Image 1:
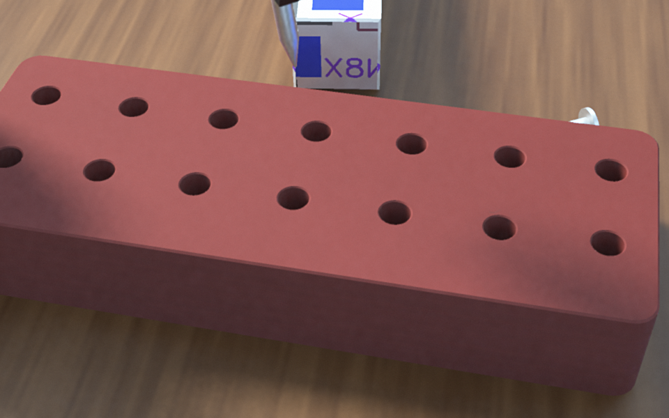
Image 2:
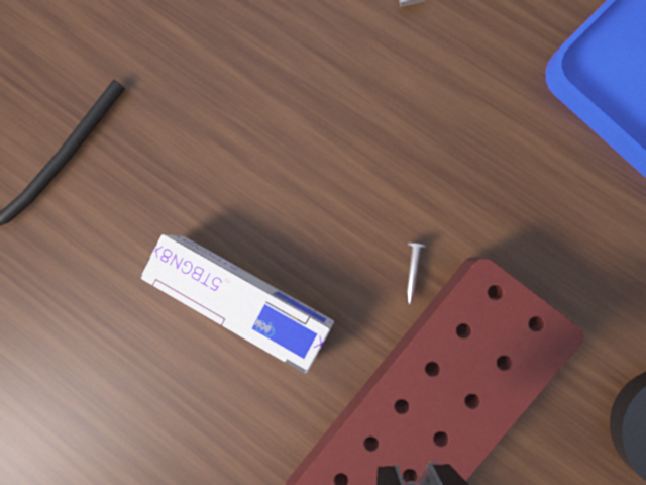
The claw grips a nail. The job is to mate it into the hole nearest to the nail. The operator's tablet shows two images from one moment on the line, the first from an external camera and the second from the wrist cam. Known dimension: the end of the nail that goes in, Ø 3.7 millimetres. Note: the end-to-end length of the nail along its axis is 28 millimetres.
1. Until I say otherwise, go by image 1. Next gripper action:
Tilt the nail's rear end 8 degrees right and 21 degrees towards the camera, pivoting on its tip. Move the nail 2 mm left and 6 mm towards the camera. Then guide it straight in.
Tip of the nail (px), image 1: (295, 66)
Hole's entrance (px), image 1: (293, 197)
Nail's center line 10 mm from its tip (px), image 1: (284, 14)
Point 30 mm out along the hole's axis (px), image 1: (286, 79)
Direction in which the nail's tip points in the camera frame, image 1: [0.18, 0.89, 0.41]
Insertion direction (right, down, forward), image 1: [0.01, 0.70, 0.71]
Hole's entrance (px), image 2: (441, 439)
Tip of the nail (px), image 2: (437, 459)
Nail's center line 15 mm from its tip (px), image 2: (425, 478)
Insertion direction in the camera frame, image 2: [0.11, 0.02, 0.99]
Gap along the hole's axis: 28 mm
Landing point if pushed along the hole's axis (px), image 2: (428, 428)
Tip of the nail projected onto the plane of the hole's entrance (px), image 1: (300, 175)
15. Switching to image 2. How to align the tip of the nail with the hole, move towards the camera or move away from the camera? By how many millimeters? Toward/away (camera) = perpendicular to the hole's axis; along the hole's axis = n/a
Away, 6 mm
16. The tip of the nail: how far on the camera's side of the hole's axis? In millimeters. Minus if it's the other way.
+6
